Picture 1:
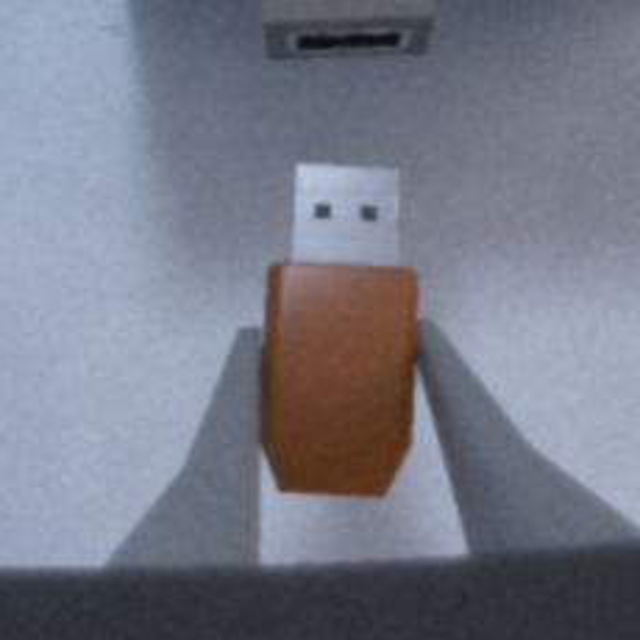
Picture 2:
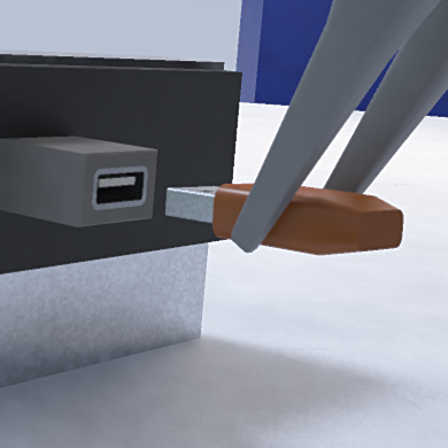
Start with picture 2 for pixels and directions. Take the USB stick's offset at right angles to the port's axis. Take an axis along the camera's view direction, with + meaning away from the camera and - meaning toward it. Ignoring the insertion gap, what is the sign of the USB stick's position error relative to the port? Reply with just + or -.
-
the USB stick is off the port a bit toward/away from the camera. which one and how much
toward, 1.2 mm
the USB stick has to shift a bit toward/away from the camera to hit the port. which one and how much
away, 1.2 mm
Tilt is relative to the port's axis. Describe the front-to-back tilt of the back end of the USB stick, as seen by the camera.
Leaning toward the camera
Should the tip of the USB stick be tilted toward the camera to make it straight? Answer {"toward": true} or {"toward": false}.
{"toward": true}
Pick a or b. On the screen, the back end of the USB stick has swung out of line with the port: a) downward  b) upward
b
